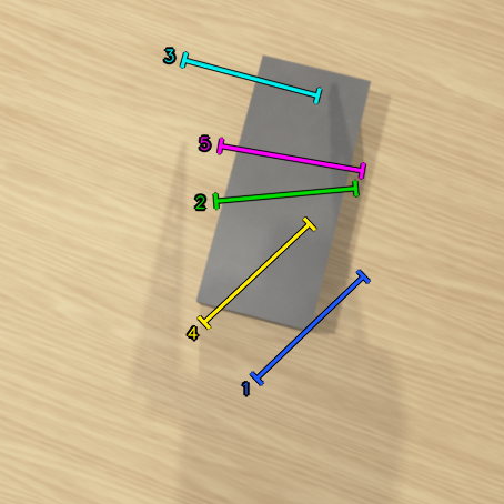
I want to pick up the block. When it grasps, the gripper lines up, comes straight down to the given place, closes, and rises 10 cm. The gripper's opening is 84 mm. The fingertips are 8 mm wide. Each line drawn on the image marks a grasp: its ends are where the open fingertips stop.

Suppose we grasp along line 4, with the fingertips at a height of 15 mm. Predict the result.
A finger hits the block on the way in.
